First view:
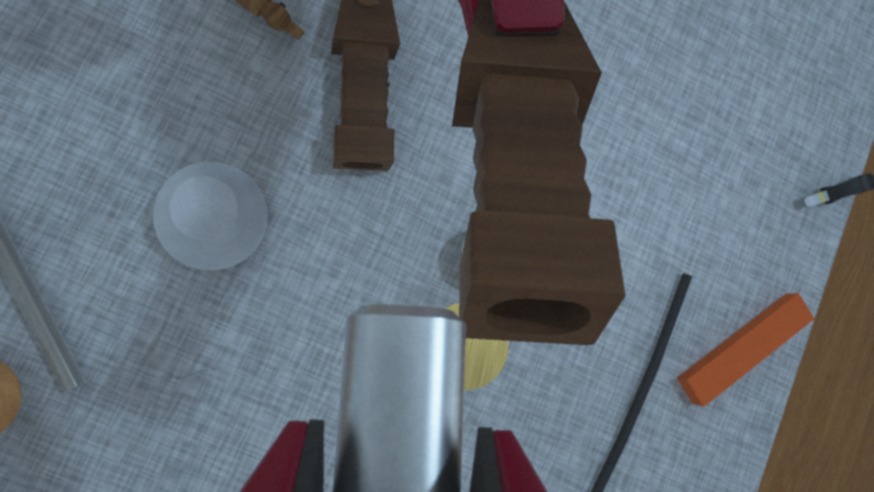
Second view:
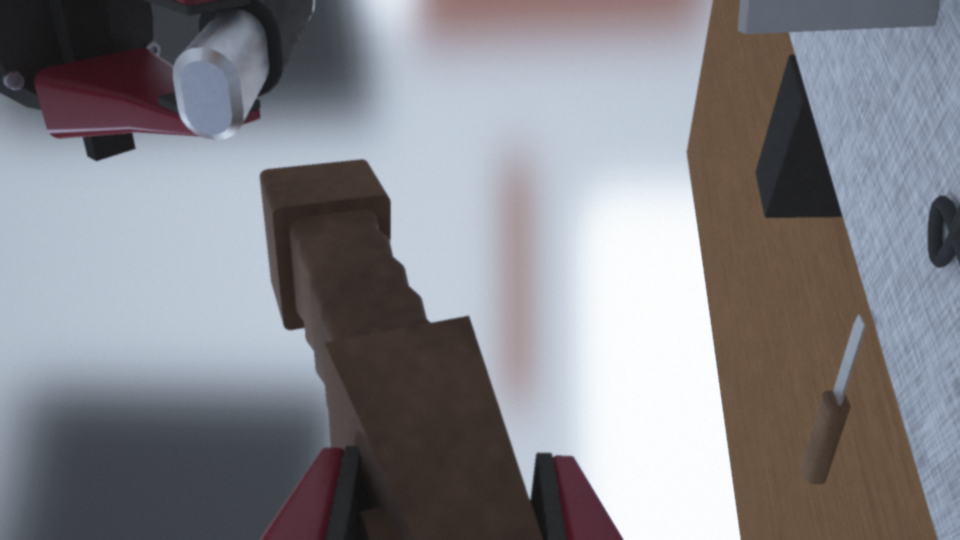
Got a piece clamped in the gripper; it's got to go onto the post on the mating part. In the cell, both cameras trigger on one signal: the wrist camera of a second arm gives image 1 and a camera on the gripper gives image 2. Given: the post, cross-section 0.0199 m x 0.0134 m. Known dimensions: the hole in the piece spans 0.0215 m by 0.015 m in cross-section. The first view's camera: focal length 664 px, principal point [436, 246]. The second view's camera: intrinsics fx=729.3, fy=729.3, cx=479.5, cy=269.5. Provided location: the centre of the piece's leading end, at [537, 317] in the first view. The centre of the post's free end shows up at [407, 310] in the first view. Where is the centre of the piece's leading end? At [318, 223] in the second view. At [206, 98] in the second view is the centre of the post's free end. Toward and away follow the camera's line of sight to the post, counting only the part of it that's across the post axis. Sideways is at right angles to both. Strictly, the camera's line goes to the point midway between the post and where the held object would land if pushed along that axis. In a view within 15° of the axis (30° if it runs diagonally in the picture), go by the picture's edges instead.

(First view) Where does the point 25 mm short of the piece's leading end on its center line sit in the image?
[530, 217]

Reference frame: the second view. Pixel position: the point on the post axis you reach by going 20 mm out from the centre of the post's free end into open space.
[179, 138]

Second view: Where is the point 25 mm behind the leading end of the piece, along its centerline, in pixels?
[344, 285]

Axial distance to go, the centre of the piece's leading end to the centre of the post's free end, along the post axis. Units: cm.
0.38 cm

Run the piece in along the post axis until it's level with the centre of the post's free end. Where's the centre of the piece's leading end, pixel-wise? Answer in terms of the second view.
[320, 215]

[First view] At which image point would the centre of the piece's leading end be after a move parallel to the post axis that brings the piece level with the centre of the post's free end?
[537, 336]

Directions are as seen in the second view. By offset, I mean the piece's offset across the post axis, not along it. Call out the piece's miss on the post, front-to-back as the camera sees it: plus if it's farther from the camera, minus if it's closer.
+15.4 mm

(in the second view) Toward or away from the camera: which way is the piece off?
Away from the camera

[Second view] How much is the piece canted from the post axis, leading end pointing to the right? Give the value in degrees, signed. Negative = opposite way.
-17

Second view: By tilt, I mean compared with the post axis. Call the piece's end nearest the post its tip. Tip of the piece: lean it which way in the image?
Right

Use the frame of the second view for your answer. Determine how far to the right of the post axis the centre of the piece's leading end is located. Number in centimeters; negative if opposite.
3.08

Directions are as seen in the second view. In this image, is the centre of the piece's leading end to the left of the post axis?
No

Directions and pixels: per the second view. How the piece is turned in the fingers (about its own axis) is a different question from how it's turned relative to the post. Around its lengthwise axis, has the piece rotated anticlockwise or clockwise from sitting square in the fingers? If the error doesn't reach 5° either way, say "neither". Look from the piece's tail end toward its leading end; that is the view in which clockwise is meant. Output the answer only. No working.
neither

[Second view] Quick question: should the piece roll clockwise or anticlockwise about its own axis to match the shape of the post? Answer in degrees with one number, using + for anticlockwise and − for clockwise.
0

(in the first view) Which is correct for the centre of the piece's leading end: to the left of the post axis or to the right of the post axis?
Right

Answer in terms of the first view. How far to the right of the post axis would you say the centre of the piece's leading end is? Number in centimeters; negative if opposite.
2.38
